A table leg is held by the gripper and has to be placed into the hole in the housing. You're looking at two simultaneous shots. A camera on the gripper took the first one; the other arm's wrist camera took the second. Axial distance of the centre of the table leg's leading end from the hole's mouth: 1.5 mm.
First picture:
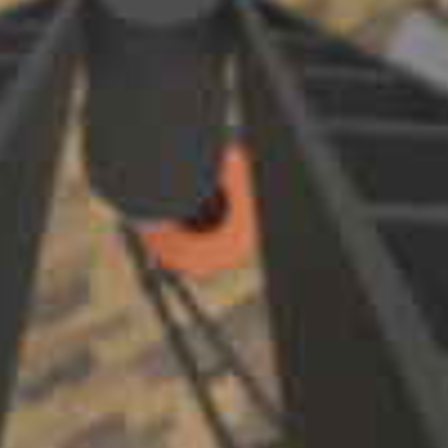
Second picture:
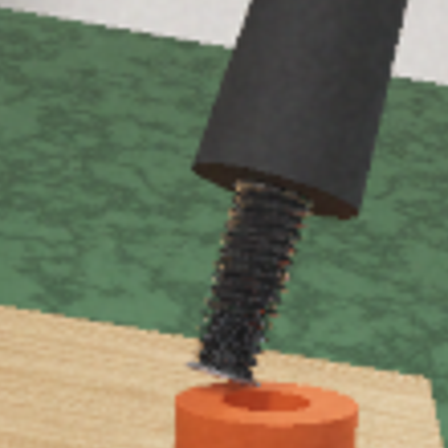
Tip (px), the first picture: (151, 200)
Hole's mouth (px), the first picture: (198, 204)
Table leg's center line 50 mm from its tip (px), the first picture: (155, 71)
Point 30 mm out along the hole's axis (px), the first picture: (194, 204)
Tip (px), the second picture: (221, 377)
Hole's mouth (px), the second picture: (266, 400)
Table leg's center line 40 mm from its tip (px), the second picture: (314, 57)
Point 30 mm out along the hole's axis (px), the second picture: (277, 135)
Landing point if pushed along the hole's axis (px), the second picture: (220, 389)
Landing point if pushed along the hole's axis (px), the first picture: (152, 200)

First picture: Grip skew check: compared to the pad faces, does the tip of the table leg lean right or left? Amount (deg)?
0 deg

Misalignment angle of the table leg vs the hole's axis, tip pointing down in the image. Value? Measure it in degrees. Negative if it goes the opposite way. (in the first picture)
18

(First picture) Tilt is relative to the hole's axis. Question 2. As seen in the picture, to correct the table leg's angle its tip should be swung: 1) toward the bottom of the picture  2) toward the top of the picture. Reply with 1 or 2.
2

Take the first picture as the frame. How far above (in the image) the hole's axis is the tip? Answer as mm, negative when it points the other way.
0.6

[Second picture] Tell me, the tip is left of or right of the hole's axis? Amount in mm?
Left, 5.5 mm

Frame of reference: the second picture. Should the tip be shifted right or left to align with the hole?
Right
